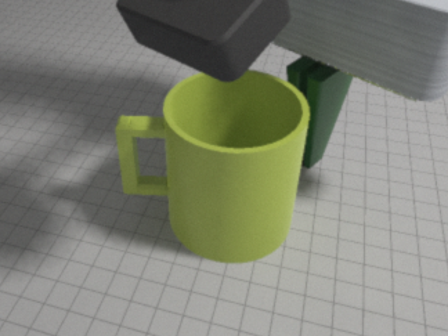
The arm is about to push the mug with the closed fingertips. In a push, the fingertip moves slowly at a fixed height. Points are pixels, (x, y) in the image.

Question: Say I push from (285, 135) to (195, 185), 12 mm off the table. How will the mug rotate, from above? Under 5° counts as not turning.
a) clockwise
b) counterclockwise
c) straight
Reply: b
